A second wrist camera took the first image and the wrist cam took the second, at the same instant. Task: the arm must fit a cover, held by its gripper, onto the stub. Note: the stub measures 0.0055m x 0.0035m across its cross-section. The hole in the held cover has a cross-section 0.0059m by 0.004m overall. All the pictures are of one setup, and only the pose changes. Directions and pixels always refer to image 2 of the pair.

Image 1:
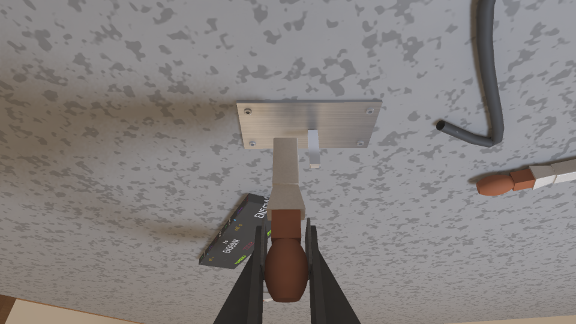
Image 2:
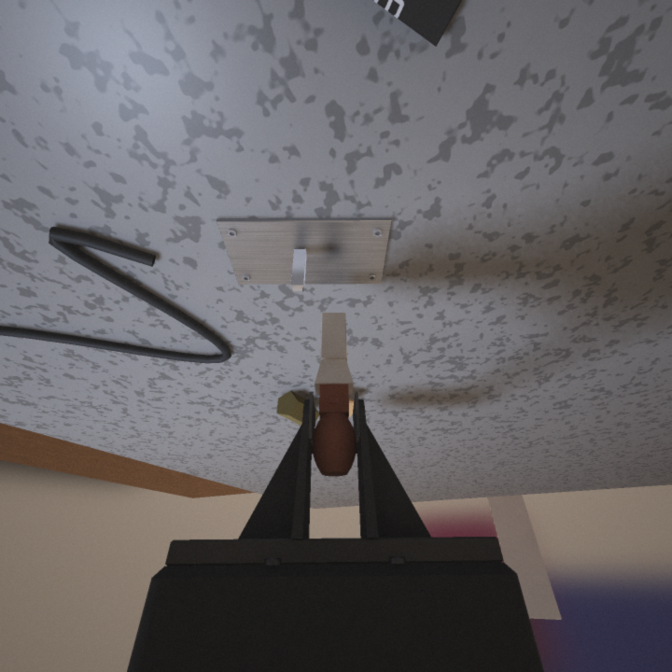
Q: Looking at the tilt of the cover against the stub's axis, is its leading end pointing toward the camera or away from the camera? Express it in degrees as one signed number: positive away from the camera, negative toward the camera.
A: 0

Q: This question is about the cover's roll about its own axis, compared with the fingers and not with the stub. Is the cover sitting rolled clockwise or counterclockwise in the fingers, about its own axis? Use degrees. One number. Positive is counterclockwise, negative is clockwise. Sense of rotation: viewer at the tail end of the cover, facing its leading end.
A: 0
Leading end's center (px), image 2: (333, 318)
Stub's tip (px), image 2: (297, 289)
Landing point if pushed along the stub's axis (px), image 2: (333, 318)

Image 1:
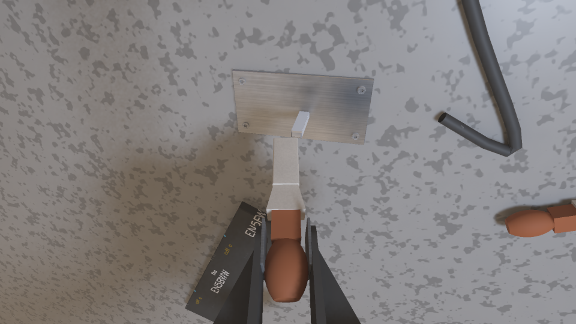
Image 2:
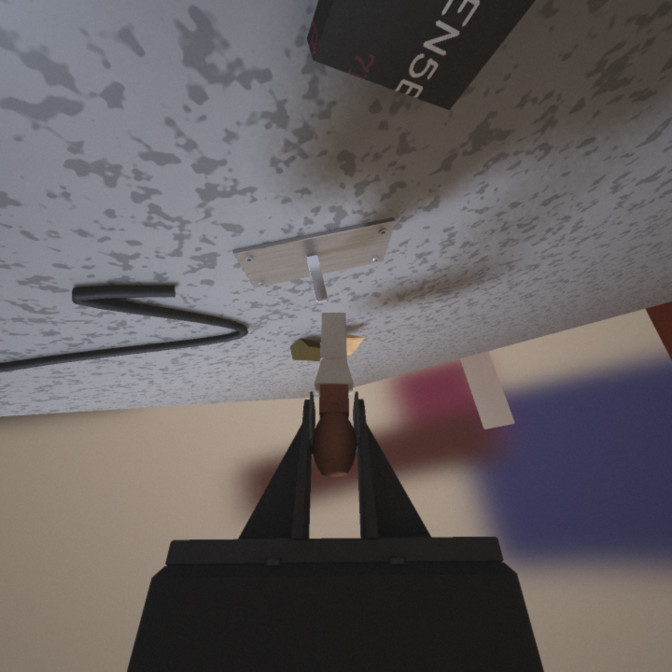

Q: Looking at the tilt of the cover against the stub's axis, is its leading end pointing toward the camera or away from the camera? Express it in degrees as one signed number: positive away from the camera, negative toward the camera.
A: 22

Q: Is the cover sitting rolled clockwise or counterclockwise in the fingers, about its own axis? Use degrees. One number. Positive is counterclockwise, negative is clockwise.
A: 0
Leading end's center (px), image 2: (333, 318)
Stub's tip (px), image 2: (322, 301)
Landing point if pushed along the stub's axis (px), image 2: (329, 299)

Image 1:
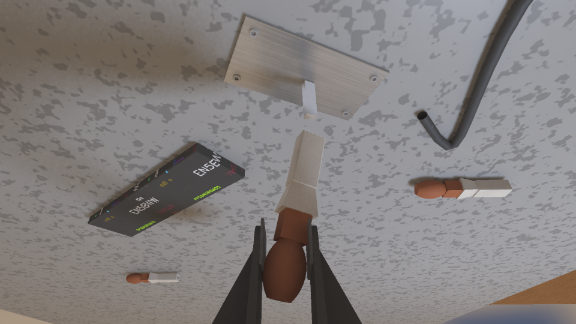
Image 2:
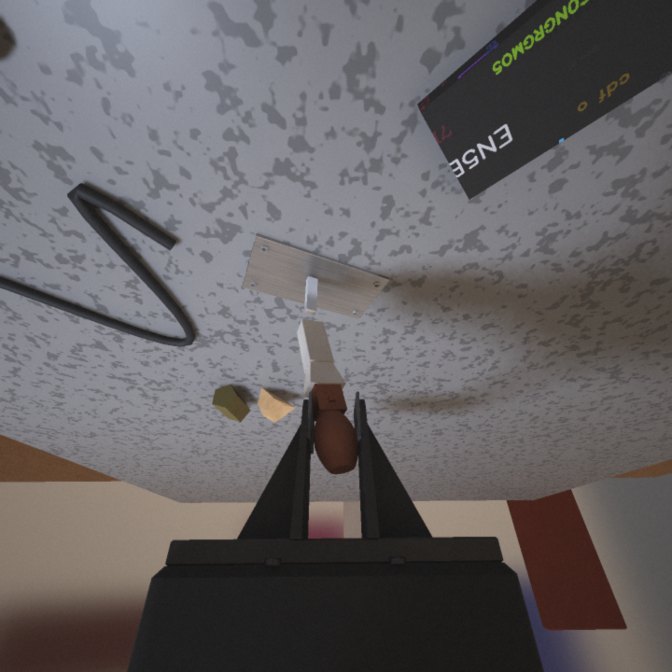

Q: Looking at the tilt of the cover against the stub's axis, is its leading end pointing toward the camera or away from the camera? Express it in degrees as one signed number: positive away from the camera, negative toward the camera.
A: 8

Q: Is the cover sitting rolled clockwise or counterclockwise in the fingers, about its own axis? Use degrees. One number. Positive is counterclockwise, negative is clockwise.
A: -20
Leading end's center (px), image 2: (310, 327)
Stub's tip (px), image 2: (310, 312)
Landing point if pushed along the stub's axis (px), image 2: (311, 310)
